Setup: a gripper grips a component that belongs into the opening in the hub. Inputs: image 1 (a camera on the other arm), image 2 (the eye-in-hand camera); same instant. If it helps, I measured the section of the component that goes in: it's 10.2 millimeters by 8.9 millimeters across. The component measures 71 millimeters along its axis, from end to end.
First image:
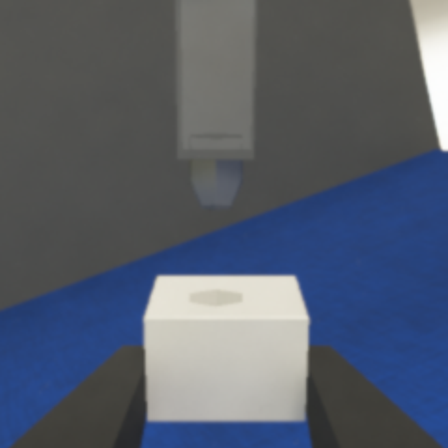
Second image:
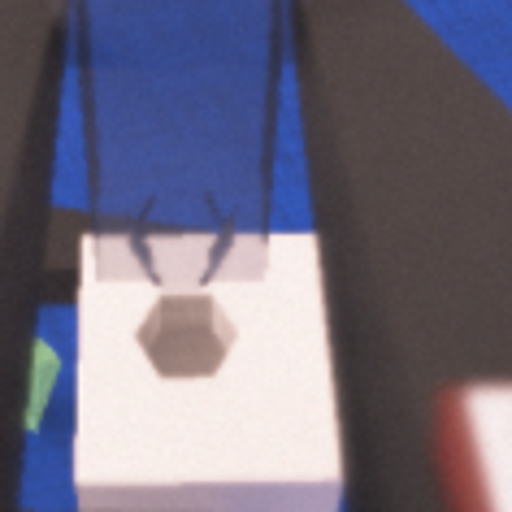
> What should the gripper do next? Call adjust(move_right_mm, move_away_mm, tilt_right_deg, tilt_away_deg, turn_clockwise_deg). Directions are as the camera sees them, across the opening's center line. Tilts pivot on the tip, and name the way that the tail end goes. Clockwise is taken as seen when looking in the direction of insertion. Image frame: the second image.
adjust(0.6, 0.1, 0, 0, 0)
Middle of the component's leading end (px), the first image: (216, 207)
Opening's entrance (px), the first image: (215, 297)
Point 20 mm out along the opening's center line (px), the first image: (215, 186)
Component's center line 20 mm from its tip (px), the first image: (216, 86)
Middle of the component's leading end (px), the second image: (180, 265)
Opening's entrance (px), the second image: (186, 335)
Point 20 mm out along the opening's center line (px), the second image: (186, 247)
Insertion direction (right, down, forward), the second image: [-0.03, 0.59, 0.81]
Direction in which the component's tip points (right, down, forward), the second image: [-0.03, 0.58, 0.81]
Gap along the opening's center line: 16.5 mm
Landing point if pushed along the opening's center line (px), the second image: (181, 336)
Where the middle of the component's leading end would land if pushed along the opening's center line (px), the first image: (216, 298)
